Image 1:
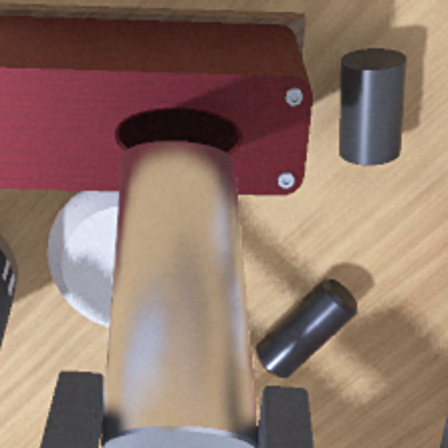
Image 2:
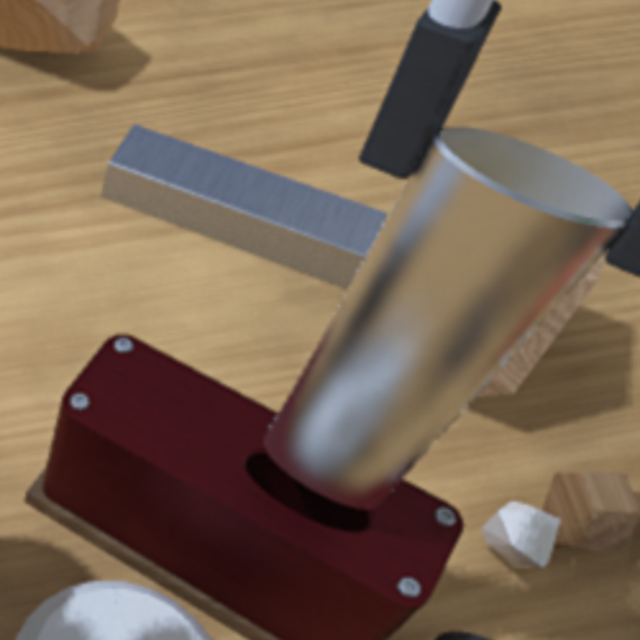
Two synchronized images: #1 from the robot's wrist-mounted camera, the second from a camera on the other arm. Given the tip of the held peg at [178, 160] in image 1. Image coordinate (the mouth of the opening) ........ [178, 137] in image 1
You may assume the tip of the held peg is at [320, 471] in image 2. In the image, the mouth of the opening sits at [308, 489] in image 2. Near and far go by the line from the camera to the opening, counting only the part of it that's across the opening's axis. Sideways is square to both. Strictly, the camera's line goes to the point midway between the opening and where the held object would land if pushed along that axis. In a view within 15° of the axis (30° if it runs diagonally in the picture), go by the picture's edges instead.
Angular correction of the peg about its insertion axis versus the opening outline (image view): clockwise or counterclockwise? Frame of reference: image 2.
counterclockwise
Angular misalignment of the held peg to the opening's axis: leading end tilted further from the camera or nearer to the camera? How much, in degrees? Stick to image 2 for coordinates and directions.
further, 6.7 degrees
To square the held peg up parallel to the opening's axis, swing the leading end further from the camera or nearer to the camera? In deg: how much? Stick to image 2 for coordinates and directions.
nearer, 6.7 degrees
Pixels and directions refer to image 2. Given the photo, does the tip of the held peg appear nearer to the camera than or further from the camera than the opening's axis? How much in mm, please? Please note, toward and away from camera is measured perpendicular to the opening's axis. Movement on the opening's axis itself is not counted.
nearer, 2 mm
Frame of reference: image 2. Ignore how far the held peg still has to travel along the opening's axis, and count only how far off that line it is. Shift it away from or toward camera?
Away
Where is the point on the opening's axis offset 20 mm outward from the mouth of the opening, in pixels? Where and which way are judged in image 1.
[178, 165]
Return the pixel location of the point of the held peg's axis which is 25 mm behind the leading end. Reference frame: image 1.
[178, 209]
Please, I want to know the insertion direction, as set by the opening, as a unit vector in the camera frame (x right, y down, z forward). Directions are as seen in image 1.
[-0.01, -0.63, 0.77]
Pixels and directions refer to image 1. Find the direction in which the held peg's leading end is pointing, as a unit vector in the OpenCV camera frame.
[-0.02, -0.72, 0.69]
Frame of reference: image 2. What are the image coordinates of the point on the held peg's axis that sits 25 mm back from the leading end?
[352, 425]
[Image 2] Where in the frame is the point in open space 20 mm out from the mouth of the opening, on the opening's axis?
[334, 449]
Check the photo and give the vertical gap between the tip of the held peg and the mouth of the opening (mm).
12 mm
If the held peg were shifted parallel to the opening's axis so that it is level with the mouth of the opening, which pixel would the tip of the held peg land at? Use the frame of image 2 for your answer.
[305, 494]
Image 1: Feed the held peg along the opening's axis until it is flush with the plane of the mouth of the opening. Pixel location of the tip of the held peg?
[178, 143]
